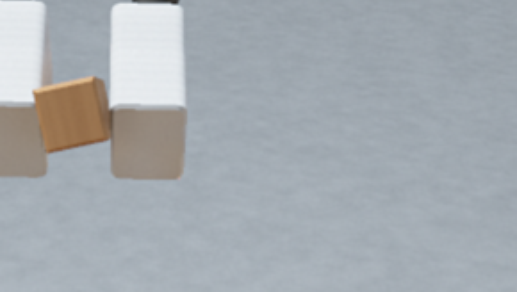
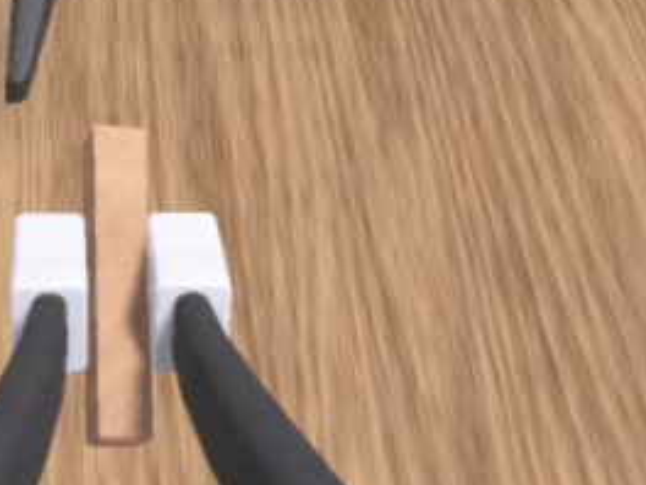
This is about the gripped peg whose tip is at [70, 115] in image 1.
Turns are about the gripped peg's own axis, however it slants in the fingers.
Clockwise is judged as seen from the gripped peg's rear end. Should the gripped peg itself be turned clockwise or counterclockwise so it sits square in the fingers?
counterclockwise
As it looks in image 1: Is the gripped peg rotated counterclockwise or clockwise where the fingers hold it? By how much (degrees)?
counterclockwise, 13°
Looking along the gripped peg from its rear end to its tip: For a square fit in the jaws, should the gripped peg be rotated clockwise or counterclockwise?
counterclockwise
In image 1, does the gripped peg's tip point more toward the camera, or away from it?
toward
